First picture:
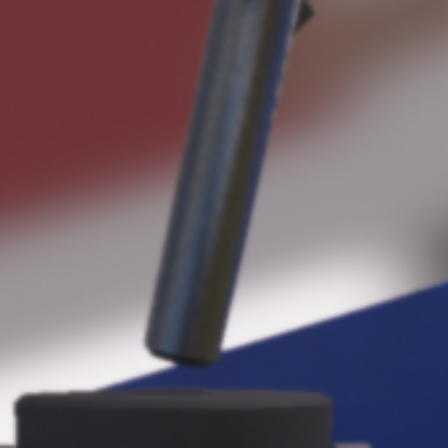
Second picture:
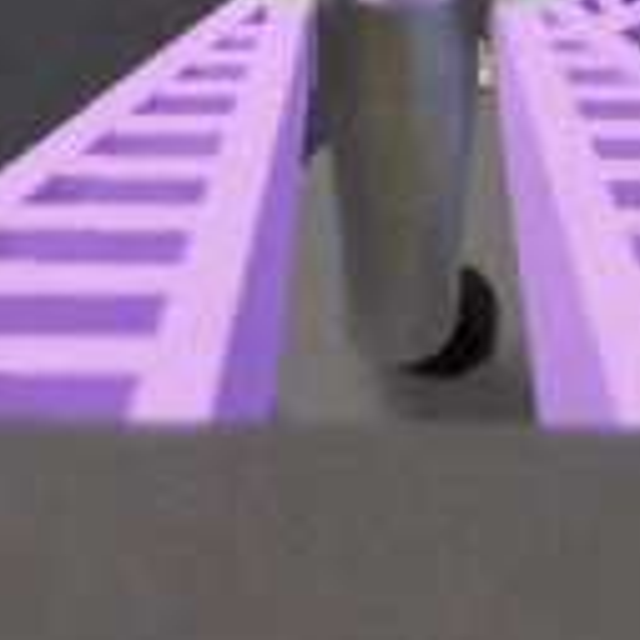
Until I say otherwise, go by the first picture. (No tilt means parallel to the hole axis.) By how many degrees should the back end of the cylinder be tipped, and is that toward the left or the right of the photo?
12°, toward the left.
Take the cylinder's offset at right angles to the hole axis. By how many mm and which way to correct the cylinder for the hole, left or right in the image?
2 mm left
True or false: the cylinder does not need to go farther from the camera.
True
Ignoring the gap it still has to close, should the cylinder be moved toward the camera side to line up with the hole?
Yes
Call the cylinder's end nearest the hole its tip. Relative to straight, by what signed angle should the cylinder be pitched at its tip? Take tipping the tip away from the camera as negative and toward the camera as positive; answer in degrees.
+6°
